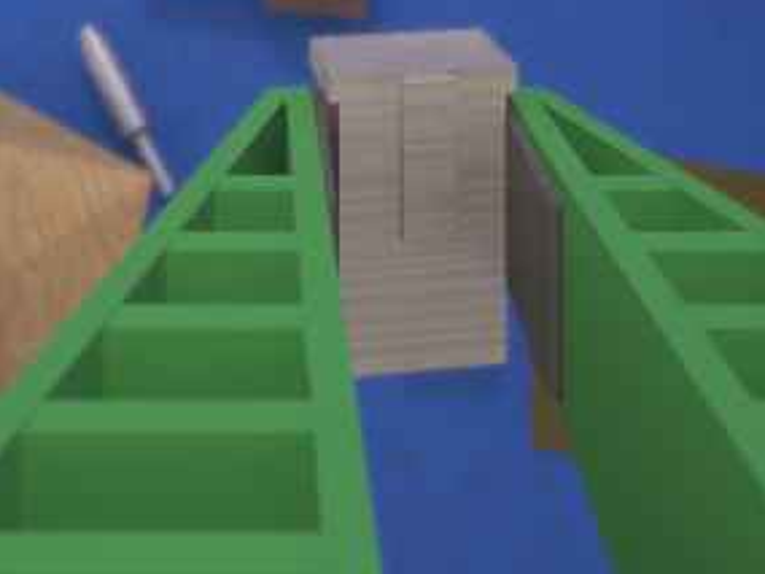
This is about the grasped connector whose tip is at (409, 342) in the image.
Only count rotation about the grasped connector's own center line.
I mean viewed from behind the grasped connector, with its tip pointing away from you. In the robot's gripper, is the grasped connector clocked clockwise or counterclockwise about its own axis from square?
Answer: Counterclockwise

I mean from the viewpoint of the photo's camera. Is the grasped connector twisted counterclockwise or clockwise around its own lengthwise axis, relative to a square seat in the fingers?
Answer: Counterclockwise
